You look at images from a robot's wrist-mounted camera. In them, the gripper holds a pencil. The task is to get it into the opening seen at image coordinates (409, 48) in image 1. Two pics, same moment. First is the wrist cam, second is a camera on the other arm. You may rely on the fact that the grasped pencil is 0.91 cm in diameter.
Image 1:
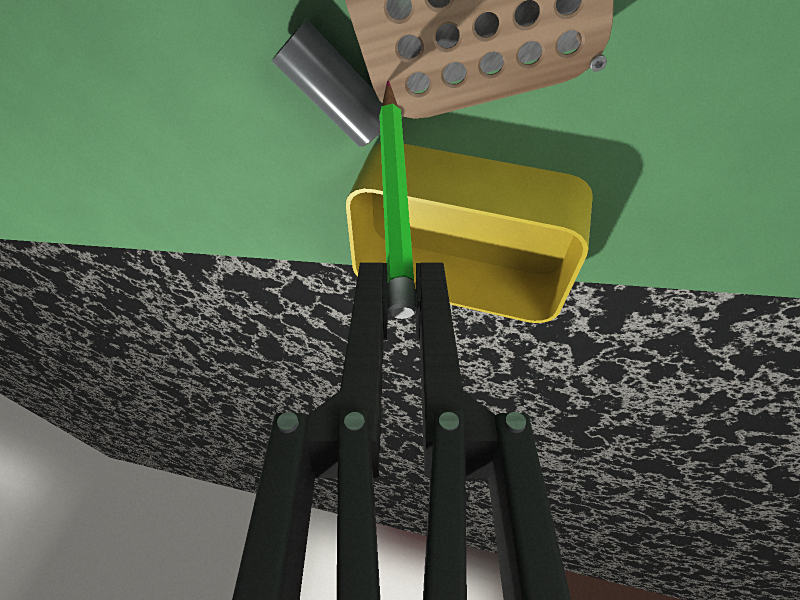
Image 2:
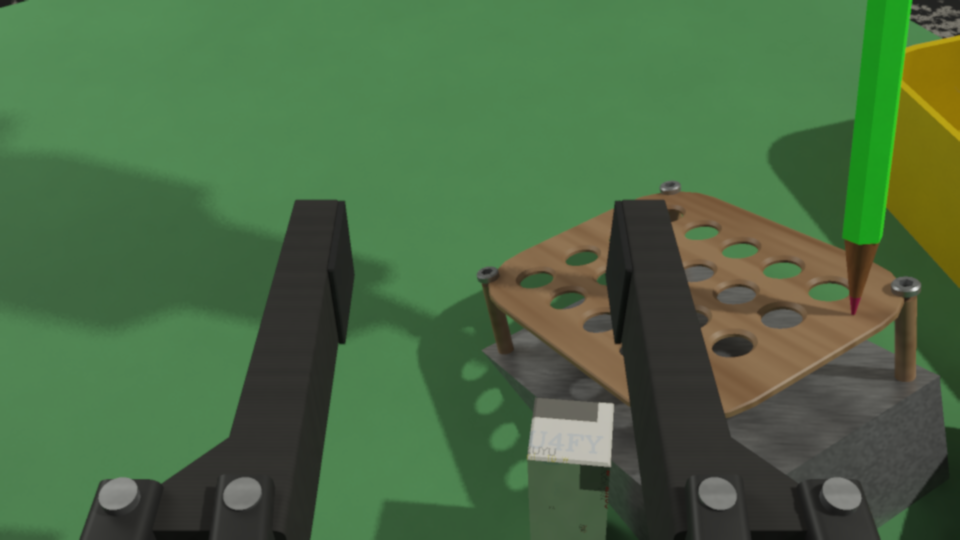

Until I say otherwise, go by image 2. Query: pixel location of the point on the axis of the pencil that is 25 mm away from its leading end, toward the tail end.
(864, 217)

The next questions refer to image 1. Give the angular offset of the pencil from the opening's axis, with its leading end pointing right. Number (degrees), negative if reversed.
-2

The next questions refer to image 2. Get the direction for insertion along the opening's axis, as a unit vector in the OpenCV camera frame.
[0.21, 0.85, 0.48]

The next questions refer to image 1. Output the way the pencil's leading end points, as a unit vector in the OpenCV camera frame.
[-0.05, -0.86, 0.51]

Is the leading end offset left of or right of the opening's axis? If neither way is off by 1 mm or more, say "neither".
left

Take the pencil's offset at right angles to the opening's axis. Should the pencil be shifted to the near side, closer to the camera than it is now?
Yes

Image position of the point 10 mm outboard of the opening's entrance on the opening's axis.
(410, 59)

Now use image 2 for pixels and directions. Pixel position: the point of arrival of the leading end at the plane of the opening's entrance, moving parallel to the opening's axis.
(853, 315)

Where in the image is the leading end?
(853, 314)

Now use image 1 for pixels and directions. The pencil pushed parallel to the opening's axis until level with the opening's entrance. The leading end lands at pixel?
(388, 80)

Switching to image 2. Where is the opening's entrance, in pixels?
(781, 314)

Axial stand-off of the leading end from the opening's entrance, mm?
0.2 mm

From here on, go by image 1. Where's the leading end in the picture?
(388, 81)

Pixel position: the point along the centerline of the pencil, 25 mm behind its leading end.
(390, 120)

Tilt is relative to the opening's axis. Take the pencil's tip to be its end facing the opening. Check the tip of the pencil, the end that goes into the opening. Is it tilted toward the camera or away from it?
Toward the camera

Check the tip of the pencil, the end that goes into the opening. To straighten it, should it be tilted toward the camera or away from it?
Away from it
